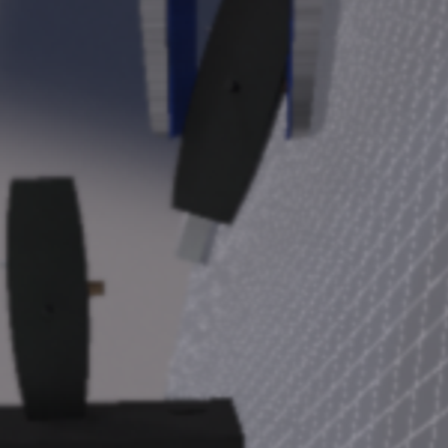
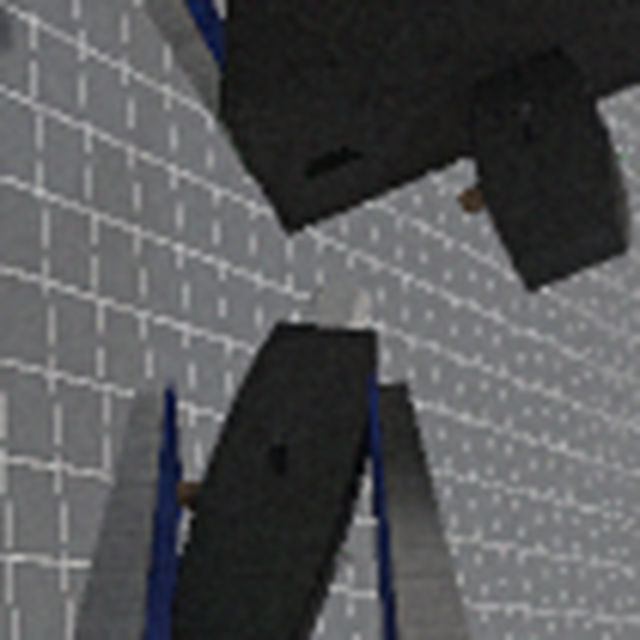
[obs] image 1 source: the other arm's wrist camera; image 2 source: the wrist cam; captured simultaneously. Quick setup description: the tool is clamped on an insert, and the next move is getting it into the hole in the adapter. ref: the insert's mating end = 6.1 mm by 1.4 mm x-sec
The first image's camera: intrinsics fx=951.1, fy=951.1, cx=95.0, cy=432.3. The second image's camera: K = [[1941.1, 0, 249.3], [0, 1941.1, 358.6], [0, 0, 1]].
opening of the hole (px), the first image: (187, 412)
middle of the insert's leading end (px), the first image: (188, 260)
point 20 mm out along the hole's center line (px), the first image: (188, 296)
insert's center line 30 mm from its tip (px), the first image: (246, 66)
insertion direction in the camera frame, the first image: [0.04, 0.92, 0.40]
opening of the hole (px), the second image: (330, 161)
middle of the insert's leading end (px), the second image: (342, 289)
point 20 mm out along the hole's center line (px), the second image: (335, 250)
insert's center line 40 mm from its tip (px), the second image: (245, 605)
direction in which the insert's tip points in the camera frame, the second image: [0.23, -0.68, 0.70]
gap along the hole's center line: 25.5 mm
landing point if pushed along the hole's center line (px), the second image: (334, 172)
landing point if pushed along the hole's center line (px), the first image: (188, 409)

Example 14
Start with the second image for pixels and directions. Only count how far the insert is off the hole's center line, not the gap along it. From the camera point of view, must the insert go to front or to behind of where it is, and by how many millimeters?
To front, 1.3 mm

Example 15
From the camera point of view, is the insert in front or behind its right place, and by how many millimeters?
Behind, 1.3 mm

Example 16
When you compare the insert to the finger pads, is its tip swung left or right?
right

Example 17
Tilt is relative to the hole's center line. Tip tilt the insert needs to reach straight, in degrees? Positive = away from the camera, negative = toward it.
+11°

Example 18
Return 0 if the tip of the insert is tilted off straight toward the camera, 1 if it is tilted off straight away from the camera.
0

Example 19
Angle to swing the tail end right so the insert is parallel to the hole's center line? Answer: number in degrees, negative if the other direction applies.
14

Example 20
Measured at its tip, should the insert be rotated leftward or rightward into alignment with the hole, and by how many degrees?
Leftward, 14°

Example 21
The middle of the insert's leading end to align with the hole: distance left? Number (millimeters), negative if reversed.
0.4

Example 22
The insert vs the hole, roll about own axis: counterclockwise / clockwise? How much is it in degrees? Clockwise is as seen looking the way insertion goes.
Unclear from this view: probably between 40 degrees clockwise and 11 degrees clockwise. I'd look again from closer, or from another side.
